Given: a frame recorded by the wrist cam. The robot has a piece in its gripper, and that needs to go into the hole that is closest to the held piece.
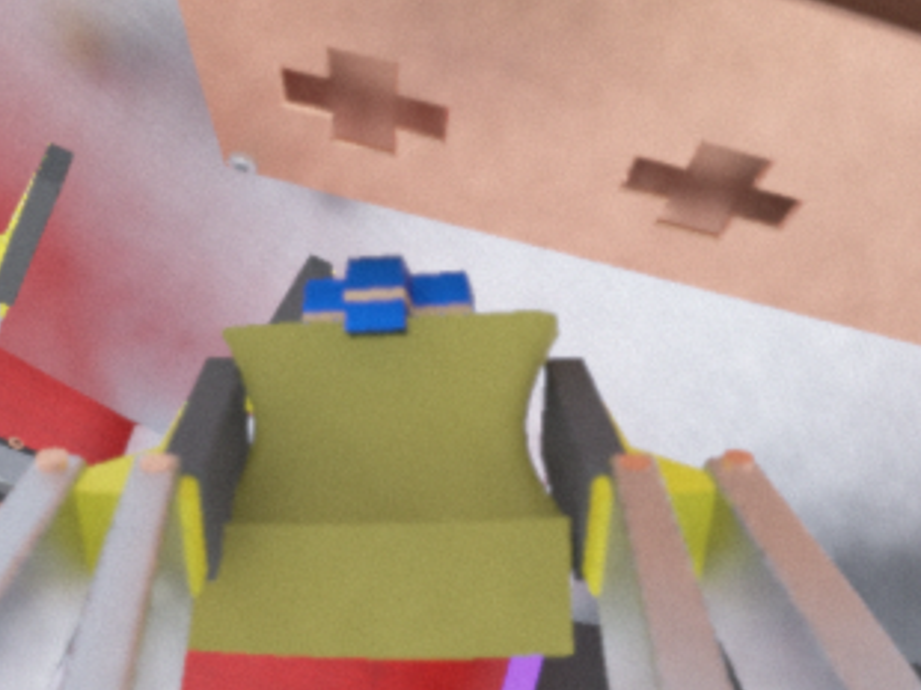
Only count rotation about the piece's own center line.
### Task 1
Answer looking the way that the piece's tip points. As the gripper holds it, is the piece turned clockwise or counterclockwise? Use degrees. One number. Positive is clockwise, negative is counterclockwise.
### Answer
-10.4
